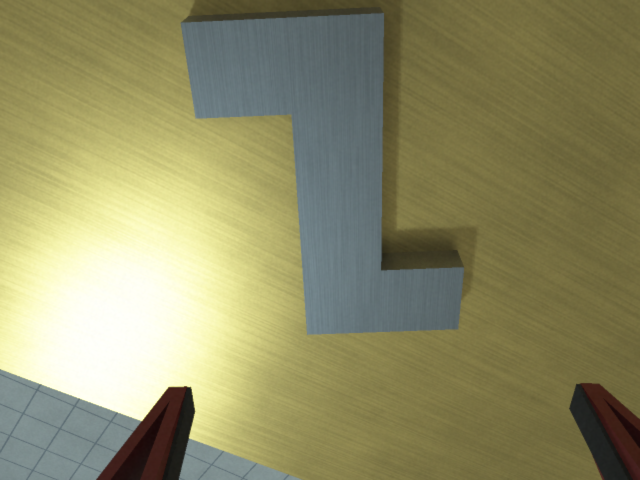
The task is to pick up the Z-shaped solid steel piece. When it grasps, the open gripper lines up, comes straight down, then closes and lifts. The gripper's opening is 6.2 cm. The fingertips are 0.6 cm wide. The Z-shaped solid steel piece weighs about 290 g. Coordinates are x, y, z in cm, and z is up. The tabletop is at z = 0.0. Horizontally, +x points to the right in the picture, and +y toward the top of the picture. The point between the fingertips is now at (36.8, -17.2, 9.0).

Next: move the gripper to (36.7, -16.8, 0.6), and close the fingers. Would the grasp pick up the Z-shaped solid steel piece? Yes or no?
Yes

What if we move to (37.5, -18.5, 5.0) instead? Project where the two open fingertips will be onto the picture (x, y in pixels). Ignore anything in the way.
(264, 313) and (528, 311)

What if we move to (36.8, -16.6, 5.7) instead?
(220, 260) and (518, 258)

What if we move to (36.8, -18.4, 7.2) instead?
(216, 376) and (525, 374)

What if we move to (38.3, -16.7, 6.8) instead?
(292, 296) and (615, 293)

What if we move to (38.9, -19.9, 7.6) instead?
(323, 442) and (620, 439)
